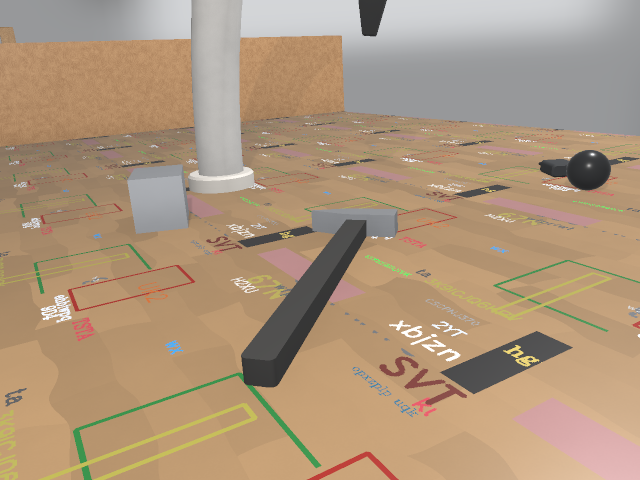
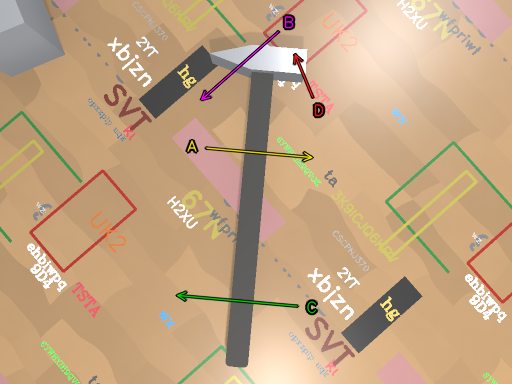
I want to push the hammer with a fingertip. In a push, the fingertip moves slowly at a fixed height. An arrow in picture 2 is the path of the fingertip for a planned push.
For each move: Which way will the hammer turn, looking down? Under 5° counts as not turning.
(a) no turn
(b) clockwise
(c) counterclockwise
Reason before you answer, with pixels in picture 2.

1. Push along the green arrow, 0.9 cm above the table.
Center of mass: (264, 88)
Path: (297, 306) to (177, 295)
Looking along the push, its line passes 18.4 cm left of the center of mass.
Pushing on the left turns it clockwise.
Answer: b
